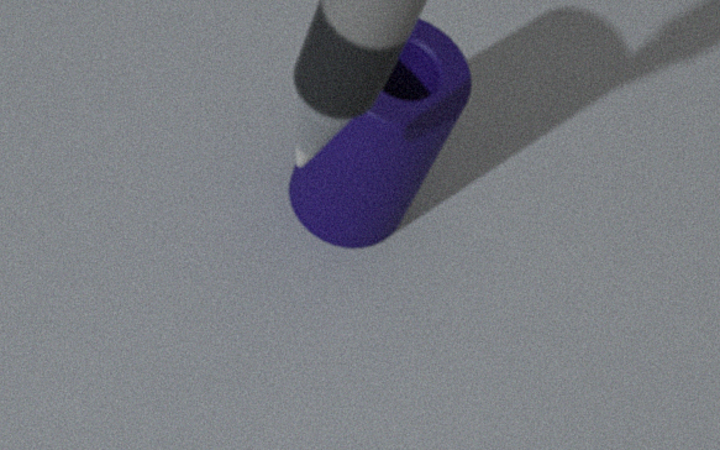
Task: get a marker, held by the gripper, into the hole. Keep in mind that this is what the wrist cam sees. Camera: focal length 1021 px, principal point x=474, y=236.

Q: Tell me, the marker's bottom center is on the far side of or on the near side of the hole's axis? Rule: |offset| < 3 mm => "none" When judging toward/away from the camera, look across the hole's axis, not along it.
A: near side
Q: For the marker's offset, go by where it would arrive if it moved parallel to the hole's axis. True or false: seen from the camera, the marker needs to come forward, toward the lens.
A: False
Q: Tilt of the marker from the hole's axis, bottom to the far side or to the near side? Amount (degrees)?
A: far side, 1°
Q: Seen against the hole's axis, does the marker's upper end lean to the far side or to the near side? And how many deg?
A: near side, 1°
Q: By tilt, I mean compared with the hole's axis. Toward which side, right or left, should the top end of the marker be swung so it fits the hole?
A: left
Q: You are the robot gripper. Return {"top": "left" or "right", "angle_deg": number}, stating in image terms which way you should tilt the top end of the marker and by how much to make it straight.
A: {"top": "left", "angle_deg": 3}
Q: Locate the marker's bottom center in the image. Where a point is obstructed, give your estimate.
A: x=300, y=163
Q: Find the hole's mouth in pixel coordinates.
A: x=404, y=67
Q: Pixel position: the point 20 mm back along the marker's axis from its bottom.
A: x=328, y=99
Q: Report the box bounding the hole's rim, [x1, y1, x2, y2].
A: [368, 37, 440, 98]
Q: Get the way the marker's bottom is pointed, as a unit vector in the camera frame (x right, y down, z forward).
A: [-0.36, 0.43, 0.83]
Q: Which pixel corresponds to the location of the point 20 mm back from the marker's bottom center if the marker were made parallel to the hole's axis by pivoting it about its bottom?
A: x=323, y=96
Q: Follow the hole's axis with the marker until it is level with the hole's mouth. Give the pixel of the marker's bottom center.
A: x=286, y=203
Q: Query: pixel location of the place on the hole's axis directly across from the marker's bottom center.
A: x=424, y=24
